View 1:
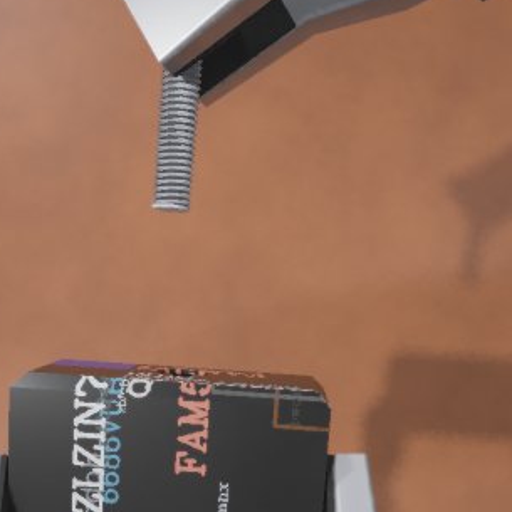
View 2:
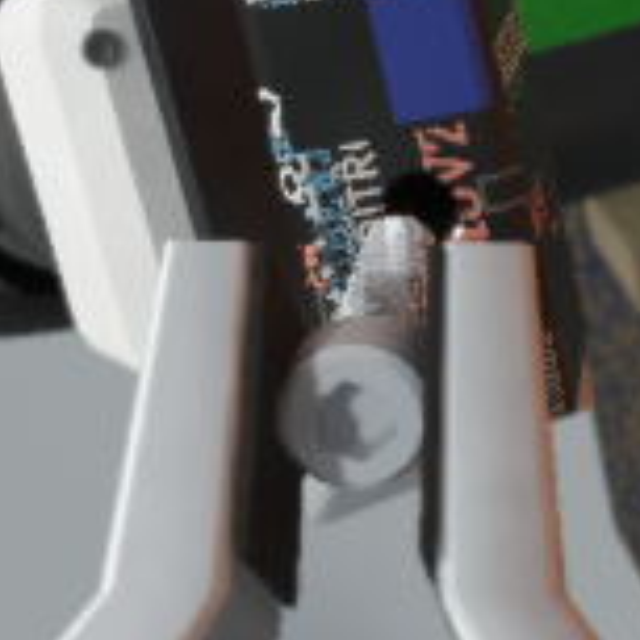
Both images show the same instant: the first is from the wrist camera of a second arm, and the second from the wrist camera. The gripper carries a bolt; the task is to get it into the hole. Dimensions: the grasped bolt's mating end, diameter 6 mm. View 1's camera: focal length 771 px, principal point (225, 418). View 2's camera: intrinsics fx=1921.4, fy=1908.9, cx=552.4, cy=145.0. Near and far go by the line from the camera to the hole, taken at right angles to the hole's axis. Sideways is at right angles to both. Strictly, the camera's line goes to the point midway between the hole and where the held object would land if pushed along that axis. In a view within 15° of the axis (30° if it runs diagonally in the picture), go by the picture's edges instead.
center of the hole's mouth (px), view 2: (421, 212)
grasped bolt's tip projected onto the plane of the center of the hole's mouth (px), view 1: (163, 369)
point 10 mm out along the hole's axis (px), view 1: (185, 307)
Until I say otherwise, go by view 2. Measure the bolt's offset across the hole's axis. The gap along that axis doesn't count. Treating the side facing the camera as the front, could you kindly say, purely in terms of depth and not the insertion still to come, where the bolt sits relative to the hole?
In front of it
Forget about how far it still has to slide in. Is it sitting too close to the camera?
Yes
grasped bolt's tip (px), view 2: (400, 251)
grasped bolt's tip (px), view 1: (171, 209)
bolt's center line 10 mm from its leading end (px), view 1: (176, 141)
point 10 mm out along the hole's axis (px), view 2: (405, 244)
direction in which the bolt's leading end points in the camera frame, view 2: [0.00, -0.24, 0.97]
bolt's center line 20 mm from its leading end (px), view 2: (375, 341)
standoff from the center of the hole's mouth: 24.2 mm
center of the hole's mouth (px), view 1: (182, 372)
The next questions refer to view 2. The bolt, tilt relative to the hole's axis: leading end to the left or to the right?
left
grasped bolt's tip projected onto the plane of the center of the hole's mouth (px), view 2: (438, 174)
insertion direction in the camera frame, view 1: [-0.06, 0.98, 0.18]
